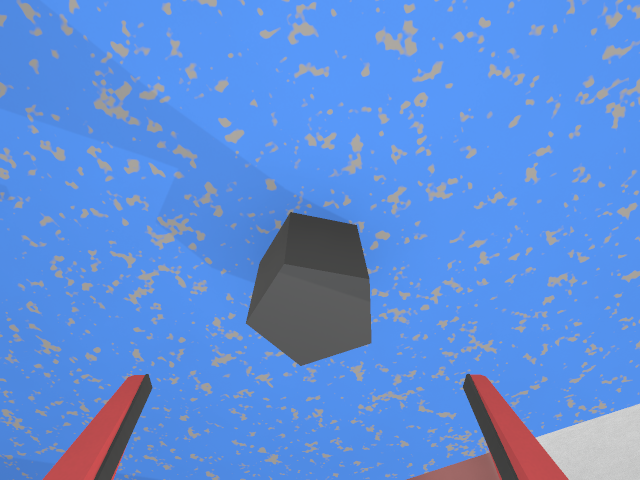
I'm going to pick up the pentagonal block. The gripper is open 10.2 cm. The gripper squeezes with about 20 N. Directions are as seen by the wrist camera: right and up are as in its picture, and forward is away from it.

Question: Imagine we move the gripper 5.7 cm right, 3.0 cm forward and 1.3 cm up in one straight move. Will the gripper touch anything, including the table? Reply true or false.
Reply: true

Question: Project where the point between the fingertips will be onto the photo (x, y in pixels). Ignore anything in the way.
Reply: (451, 321)

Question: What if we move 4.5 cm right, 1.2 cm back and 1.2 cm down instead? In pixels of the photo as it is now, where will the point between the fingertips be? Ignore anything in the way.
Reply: (461, 437)

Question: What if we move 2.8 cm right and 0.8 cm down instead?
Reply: (395, 405)

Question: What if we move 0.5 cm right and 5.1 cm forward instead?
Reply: (323, 338)

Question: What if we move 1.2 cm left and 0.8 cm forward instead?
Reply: (276, 371)

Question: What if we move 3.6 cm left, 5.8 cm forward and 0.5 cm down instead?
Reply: (238, 345)

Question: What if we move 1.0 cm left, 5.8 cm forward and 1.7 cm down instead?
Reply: (291, 369)

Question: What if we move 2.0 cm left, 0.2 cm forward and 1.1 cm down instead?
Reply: (250, 411)

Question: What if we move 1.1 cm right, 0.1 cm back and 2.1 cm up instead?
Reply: (342, 314)
